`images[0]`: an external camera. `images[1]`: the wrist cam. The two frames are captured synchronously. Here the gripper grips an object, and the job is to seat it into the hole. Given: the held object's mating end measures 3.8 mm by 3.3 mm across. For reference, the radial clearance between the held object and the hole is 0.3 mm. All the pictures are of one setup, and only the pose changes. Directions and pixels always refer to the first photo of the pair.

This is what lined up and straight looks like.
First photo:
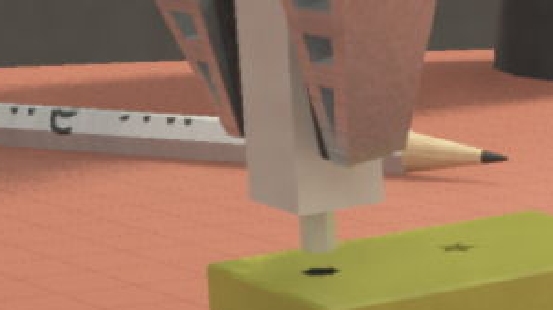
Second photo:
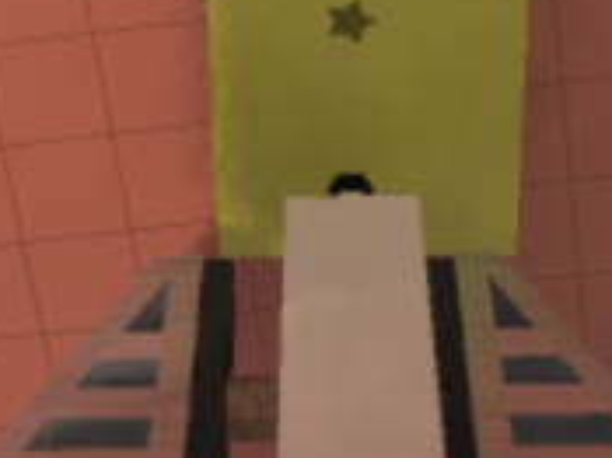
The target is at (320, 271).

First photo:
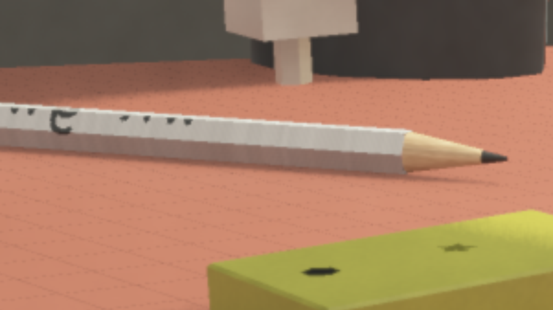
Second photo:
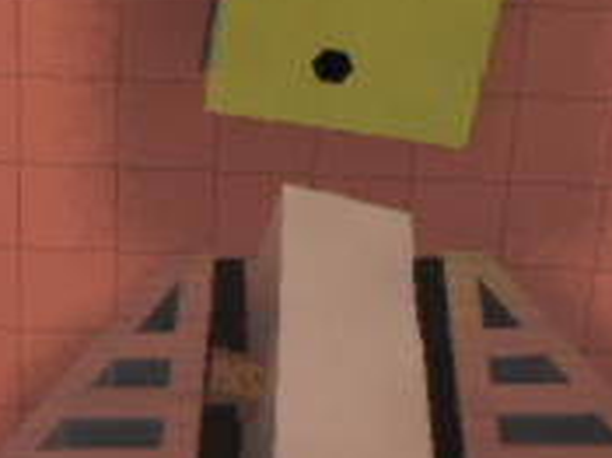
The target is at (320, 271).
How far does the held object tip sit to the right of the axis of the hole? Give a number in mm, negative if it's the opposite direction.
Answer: -2
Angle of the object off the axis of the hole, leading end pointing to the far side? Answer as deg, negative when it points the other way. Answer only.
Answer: 0
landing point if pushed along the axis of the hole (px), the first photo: (306, 273)
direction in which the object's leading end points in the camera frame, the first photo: [0.03, 0.94, 0.33]

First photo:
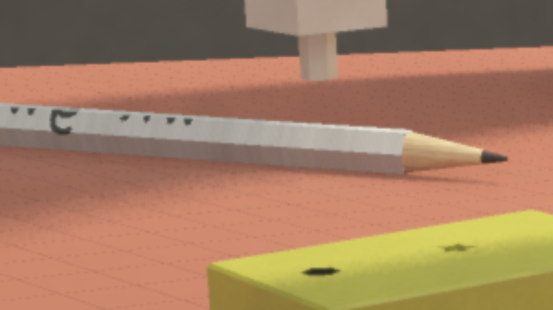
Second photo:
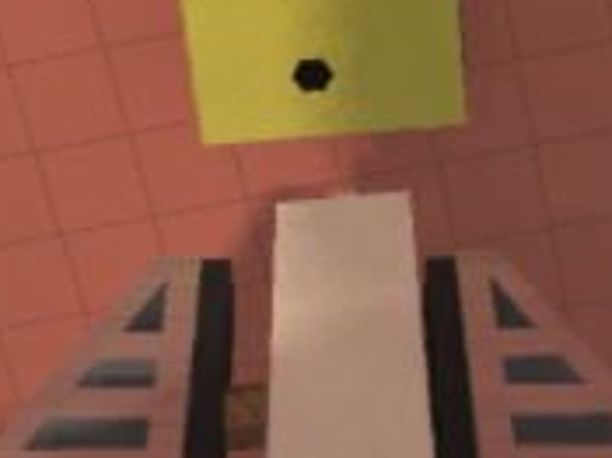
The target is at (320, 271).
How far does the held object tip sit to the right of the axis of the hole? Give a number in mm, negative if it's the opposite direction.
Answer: +1
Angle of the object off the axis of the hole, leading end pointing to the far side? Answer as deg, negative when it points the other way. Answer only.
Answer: 0
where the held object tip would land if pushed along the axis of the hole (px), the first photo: (331, 277)
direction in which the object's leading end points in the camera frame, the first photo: [0.03, 0.94, 0.33]

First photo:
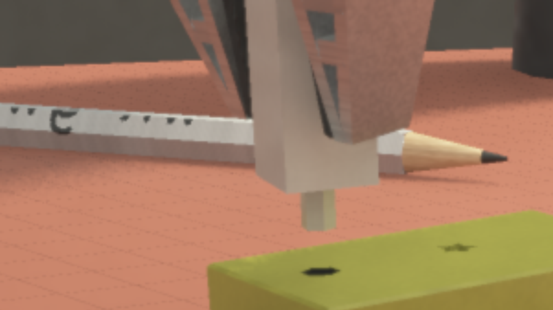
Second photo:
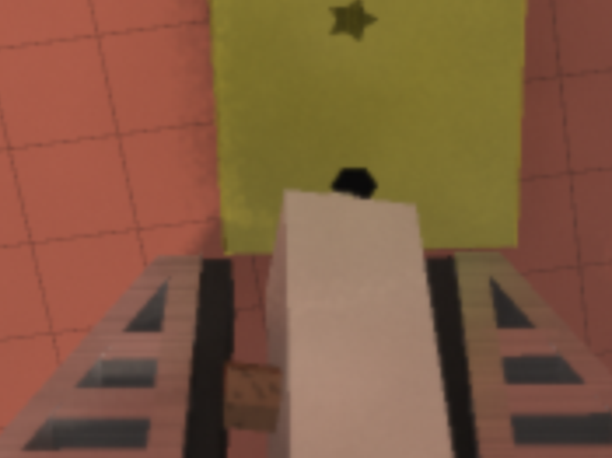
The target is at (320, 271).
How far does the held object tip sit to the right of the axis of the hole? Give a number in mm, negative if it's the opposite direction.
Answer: 0
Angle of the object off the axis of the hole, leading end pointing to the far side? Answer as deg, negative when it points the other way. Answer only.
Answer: +1
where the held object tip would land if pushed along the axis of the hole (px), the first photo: (321, 267)
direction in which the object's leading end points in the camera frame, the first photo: [0.02, 0.94, 0.35]

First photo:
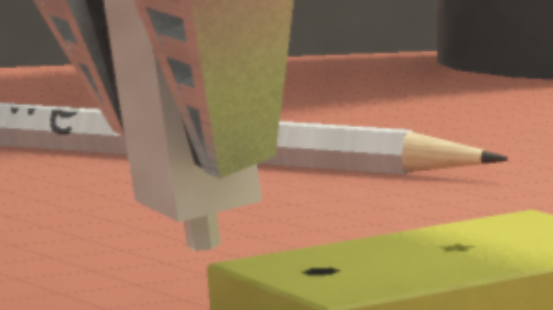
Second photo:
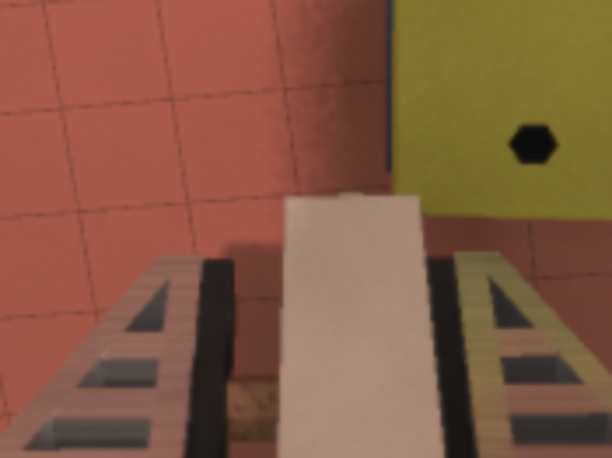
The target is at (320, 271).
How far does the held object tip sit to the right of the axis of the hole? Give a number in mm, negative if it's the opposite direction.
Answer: -12
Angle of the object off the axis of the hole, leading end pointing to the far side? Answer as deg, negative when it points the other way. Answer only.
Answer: +6
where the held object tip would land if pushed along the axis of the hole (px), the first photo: (204, 255)
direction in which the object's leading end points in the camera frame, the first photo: [0.07, 0.90, 0.43]
